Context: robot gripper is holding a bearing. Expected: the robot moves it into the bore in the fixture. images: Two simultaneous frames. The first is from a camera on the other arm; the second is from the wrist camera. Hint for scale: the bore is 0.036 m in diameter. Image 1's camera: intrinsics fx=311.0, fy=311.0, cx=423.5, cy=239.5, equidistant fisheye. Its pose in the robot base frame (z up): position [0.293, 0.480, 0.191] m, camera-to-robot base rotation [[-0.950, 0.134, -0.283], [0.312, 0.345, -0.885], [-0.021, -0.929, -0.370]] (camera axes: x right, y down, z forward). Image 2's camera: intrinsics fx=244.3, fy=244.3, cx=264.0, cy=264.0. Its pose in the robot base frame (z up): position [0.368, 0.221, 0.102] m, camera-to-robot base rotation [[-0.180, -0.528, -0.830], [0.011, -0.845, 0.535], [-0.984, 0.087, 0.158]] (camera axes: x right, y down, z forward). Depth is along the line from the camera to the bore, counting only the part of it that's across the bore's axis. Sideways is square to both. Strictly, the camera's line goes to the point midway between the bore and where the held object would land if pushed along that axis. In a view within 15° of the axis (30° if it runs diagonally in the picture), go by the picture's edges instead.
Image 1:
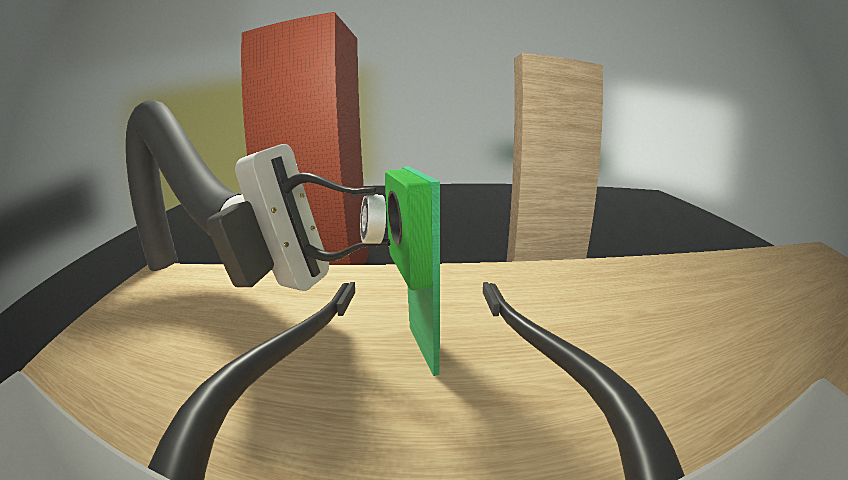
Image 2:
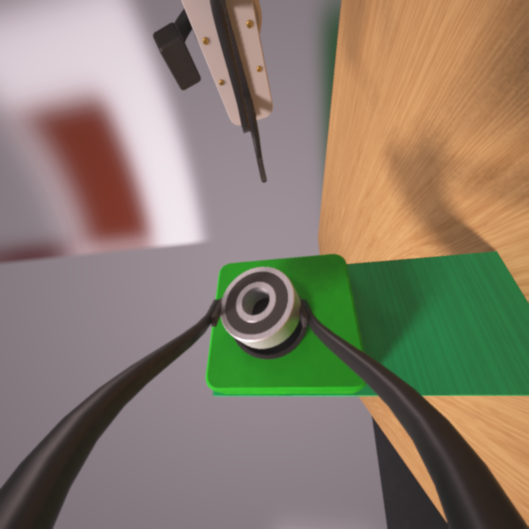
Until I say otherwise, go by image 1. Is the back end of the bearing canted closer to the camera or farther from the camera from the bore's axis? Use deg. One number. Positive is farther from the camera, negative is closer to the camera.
-4.0
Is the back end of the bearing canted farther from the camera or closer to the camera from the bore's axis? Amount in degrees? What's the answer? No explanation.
closer, 4.0°
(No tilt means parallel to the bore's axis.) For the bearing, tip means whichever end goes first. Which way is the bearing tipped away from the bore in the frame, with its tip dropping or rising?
dropping
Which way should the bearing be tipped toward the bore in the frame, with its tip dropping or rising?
rising
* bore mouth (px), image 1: (393, 217)
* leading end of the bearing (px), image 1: (380, 219)
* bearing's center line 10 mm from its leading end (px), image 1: (366, 218)
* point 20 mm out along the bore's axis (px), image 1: (366, 221)
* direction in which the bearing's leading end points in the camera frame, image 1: [0.93, 0.03, 0.36]
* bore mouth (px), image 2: (268, 317)
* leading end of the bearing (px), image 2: (264, 310)
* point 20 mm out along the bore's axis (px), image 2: (260, 302)
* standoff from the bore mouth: 10.0 mm
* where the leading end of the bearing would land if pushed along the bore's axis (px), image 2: (268, 318)
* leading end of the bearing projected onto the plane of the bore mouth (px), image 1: (393, 217)
